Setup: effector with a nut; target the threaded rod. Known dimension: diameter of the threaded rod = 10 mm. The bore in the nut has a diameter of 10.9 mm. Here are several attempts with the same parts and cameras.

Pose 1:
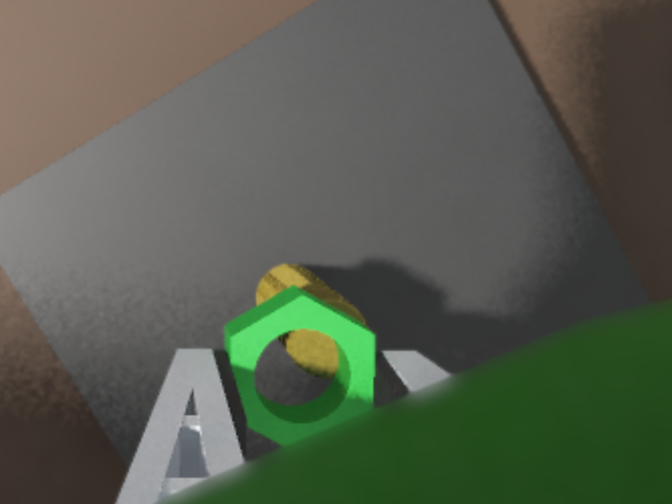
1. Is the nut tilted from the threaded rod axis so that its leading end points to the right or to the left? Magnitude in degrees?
0°
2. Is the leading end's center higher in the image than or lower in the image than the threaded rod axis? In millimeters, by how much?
3 mm lower
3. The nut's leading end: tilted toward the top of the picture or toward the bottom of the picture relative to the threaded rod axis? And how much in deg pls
1° up
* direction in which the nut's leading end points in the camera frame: [0.00, -0.18, 0.98]

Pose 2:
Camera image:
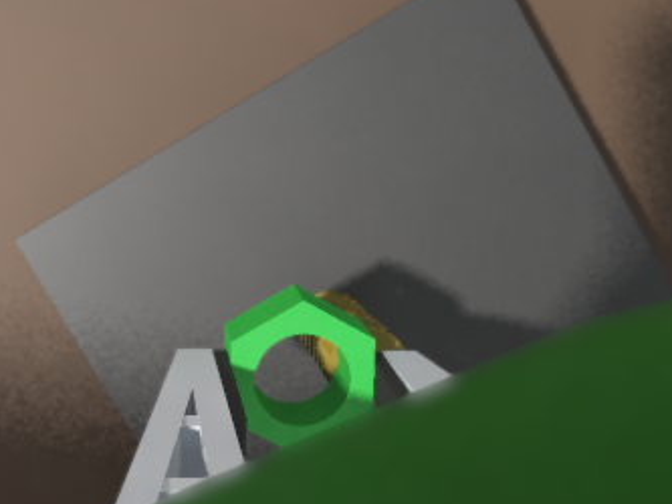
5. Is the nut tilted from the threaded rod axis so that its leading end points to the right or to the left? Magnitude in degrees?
2° left
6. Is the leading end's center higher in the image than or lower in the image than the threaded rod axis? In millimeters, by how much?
1 mm higher
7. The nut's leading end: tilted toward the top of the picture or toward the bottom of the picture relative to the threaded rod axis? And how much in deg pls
6° up
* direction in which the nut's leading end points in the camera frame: [0.00, -0.26, 0.97]

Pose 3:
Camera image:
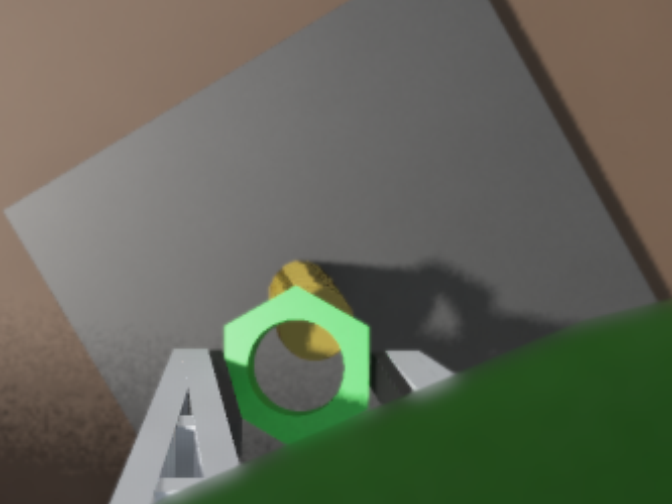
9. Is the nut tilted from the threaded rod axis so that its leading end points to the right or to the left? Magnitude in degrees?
6° right
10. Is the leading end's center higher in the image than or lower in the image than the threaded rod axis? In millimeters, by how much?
4 mm lower
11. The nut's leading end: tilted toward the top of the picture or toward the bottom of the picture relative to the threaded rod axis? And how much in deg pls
8° down
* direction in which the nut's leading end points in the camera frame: [0.20, 0.00, 0.98]
